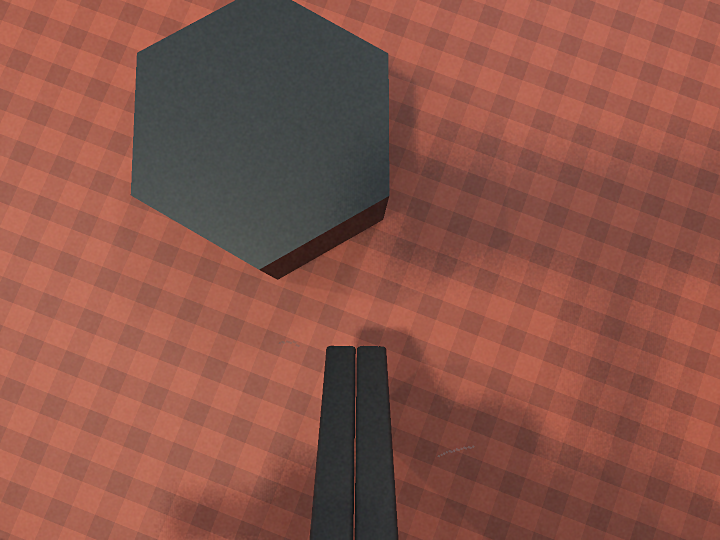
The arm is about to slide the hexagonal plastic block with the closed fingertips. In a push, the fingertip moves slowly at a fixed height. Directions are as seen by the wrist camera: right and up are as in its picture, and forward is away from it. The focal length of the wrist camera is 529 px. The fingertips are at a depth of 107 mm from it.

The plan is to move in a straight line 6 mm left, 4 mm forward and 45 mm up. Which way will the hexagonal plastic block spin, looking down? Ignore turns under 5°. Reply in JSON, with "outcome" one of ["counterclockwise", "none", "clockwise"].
{"outcome": "counterclockwise"}

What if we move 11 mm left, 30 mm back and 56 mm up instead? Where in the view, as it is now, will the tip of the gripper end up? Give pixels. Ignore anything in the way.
(277, 41)

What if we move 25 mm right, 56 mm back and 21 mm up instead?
(607, 290)

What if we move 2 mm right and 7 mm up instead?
(364, 347)
